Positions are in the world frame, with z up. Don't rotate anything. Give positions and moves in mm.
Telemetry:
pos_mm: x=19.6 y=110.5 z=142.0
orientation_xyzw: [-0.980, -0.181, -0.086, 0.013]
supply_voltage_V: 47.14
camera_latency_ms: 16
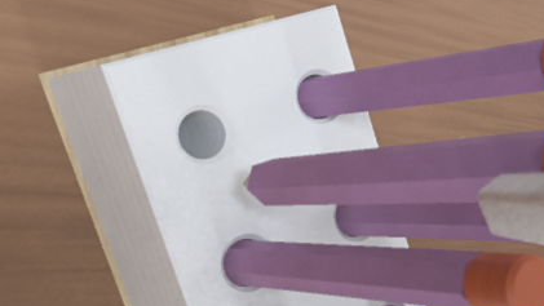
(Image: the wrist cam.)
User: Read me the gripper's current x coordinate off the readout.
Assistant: 19.6 mm
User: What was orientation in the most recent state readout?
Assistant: [-0.980, -0.181, -0.086, 0.013]
